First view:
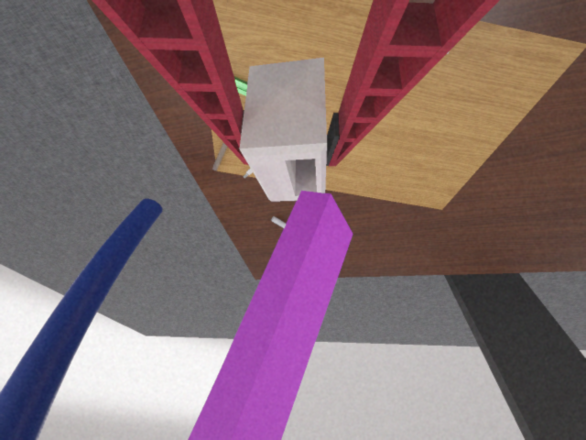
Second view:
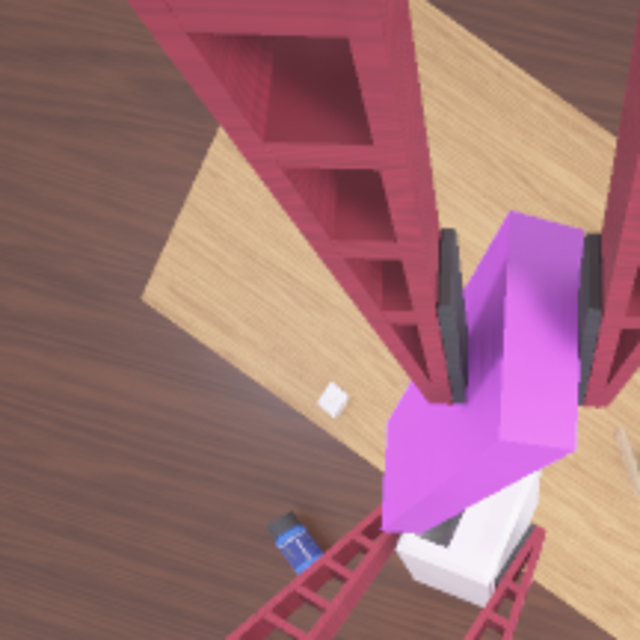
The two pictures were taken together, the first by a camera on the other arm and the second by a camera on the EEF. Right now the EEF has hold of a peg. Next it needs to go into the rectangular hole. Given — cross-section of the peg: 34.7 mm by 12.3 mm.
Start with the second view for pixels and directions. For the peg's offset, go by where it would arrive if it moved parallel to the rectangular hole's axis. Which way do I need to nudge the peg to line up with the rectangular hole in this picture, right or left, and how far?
Right, 12.9 mm

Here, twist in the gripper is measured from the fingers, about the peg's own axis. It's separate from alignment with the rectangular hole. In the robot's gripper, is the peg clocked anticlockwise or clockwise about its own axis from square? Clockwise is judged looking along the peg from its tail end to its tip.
Clockwise

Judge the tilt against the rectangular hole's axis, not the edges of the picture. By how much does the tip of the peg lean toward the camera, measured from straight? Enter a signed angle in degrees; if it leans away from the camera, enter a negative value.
-16°

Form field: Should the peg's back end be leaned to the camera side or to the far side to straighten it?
The back end should be leaned 16° to the far side.

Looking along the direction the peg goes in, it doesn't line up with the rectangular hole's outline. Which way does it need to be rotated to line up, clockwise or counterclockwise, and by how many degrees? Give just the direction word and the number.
clockwise 21

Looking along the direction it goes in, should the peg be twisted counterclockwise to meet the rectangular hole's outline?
No.

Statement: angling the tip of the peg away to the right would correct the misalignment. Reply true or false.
true
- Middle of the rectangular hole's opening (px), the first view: (303, 180)
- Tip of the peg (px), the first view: (330, 214)
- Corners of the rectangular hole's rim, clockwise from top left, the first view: (284, 160), (315, 158), (317, 195), (295, 196)
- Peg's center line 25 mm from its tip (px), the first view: (308, 269)
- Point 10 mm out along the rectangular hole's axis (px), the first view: (303, 199)
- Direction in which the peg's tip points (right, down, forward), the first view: [0.39, -0.88, 0.28]
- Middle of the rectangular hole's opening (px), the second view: (451, 497)
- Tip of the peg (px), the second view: (403, 478)
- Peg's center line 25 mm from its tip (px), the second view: (418, 462)
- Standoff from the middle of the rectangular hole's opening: 20.2 mm
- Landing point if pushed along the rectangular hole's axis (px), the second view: (413, 500)
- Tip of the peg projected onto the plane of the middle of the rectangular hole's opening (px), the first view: (328, 172)

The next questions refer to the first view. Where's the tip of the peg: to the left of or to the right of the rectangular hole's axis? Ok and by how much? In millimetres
Right, 11.9 mm

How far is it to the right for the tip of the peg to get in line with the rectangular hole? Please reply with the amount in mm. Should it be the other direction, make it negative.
-11.9
